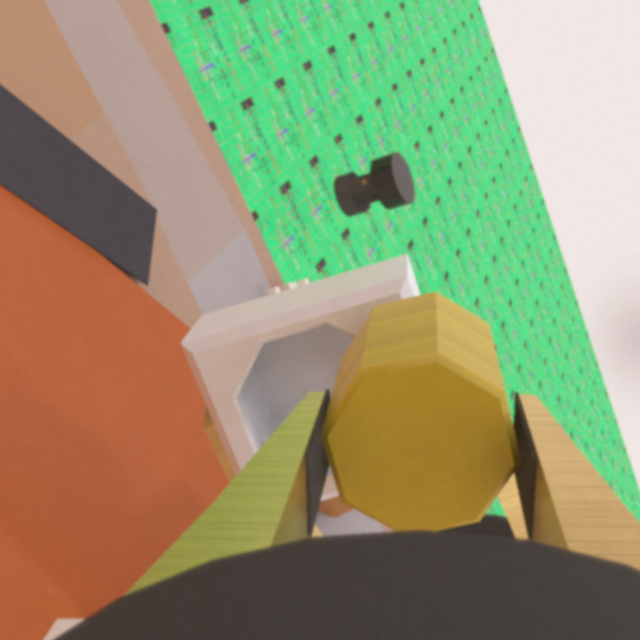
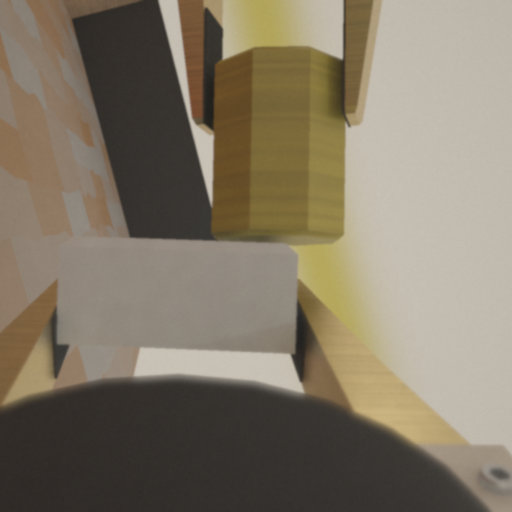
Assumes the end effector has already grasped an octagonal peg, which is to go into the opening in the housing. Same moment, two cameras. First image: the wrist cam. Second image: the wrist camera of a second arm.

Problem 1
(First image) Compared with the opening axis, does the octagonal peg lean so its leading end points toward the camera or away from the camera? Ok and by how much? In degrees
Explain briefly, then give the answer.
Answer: Leading end at (422, 367)
30 mm back along its center line: (421, 420)
If it were straight, that would be at (425, 424)
The difference has a component of 3.3 px toward the camera
At about 5.14 px/mm, that's 3.3 / 5.14 = 0.6 mm
Its back end leans asin(0.6 / 30) = 1° that way, so its leading end points away from the camera
So: away, 1°
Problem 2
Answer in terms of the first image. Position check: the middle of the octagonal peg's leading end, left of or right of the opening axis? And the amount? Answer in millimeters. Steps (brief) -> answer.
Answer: Leading end at (422, 367), opening at (320, 405)
Gap along the axis ≈ 1.8 mm
Pushed straight in, it lands at (422, 364)
Its miss has a component of 96.8 px right
Scale that way ≈ 4.68 px/mm
Offset = 96.8 / 4.68 = 20.7 mm
So: right, 20.7 mm
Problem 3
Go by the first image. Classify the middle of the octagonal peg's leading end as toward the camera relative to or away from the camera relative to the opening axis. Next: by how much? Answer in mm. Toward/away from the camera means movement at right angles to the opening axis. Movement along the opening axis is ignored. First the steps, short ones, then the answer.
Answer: The first image: leading end at (422, 367), opening at (320, 405)
The second image: leading end at (276, 240), opening at (179, 244)
Let g be the gap along the axis, d the offset away from the first image's camera, and s the offset to the right in the first image
s ≈ 20.7 mm
In the first image it looks -12.6 mm out along the axis: 0.39 g + 0.91 d - 0.13 s = -12.6
In the second image it looks 1.7 mm out along the axis: 1.0 g + 0.04 d + 0.02 s = 1.7
Solving: g = 1.8 mm, d = -11.6 mm
So: toward, 11.6 mm
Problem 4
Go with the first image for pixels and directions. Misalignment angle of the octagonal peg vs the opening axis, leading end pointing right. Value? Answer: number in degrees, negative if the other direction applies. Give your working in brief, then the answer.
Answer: Leading end at (422, 367)
30 mm back along its center line: (421, 420)
If it were straight, that would be at (425, 424)
The difference has a component of 4.1 px left
At about 5.56 px/mm, that's 4.1 / 5.56 = 0.7 mm
Its back end leans asin(0.7 / 30) = 1° that way, so its leading end points right
So: 1
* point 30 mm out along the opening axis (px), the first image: (306, 467)
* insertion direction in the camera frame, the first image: [-0.03, -0.34, 0.94]
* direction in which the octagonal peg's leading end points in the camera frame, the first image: [-0.01, -0.32, 0.95]
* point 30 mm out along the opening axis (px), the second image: (184, 122)
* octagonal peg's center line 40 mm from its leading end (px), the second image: (278, 81)
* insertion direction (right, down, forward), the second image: [-0.04, 1.00, -0.01]
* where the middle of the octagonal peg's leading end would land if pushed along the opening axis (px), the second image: (275, 248)
